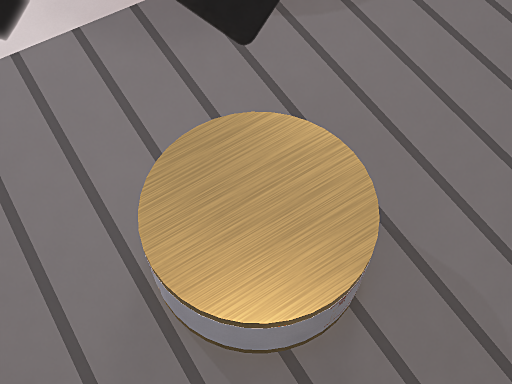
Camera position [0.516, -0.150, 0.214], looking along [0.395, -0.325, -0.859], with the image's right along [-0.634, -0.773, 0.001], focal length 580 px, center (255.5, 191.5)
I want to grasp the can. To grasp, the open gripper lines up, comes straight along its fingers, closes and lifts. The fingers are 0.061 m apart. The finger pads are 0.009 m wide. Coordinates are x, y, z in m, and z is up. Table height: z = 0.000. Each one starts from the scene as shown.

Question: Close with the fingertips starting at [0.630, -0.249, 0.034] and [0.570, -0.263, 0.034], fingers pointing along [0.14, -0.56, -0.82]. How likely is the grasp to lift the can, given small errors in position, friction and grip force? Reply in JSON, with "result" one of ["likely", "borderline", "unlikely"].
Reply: {"result": "unlikely"}

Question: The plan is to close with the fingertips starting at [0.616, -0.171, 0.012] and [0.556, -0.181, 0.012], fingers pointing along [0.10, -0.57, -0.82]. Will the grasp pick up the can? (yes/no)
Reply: no
